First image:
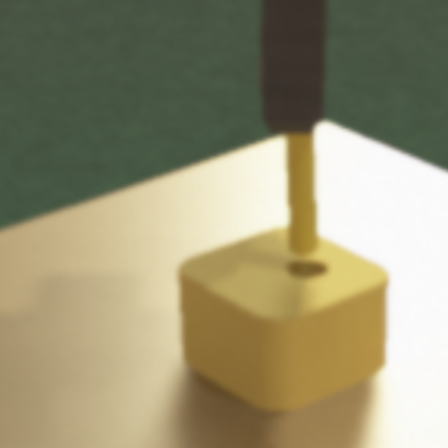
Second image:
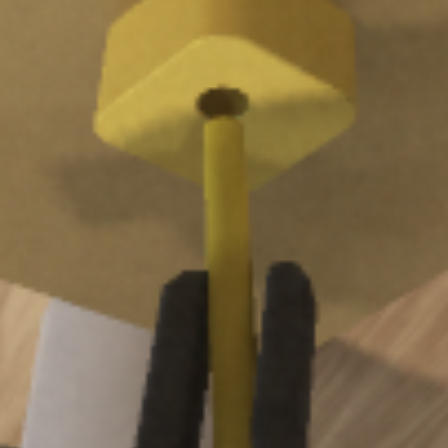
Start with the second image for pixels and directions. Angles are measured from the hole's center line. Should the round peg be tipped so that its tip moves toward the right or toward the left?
Its tip should move toward the right.
